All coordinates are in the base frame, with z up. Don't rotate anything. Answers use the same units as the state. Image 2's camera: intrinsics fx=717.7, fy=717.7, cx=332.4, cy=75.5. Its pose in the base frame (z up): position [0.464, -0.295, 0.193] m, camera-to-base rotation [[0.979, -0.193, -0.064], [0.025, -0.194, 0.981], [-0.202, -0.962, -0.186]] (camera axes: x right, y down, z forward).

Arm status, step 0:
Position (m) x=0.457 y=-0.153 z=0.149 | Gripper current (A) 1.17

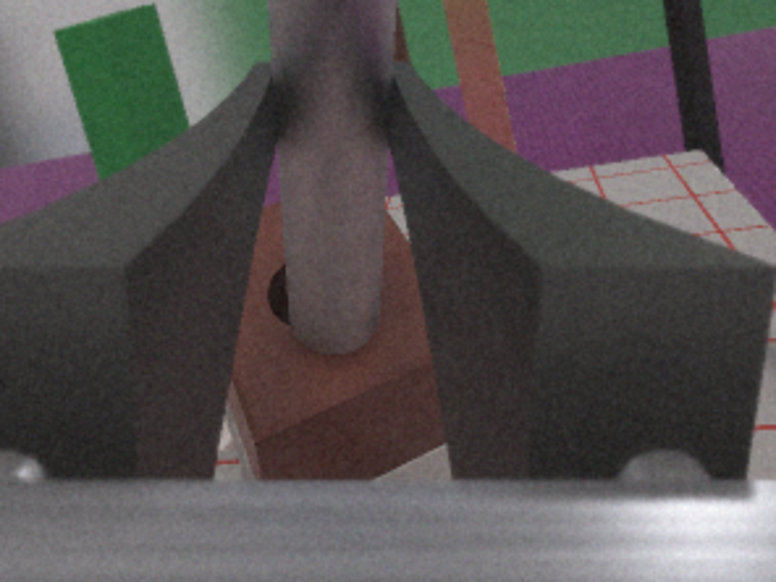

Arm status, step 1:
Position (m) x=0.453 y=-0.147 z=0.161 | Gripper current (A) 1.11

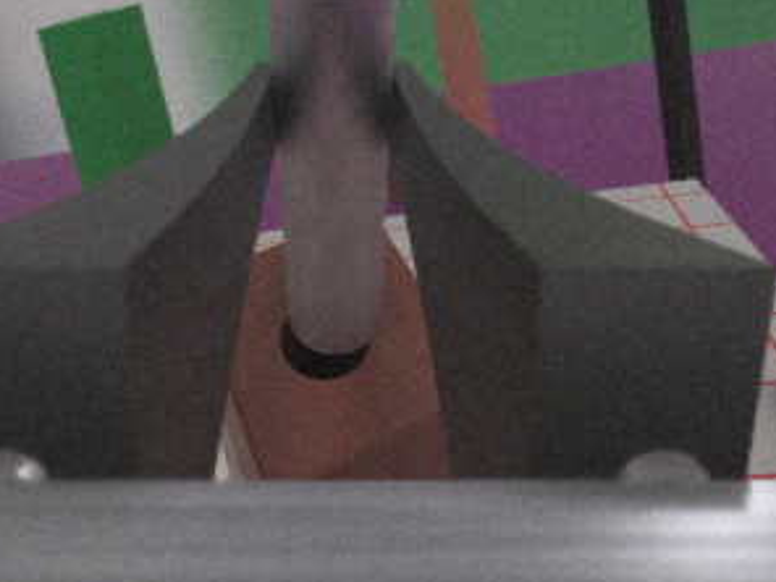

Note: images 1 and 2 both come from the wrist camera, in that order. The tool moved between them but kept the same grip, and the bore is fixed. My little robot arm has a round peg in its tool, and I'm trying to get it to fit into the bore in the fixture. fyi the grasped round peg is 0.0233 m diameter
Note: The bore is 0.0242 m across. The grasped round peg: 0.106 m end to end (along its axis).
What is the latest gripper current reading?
1.11 A
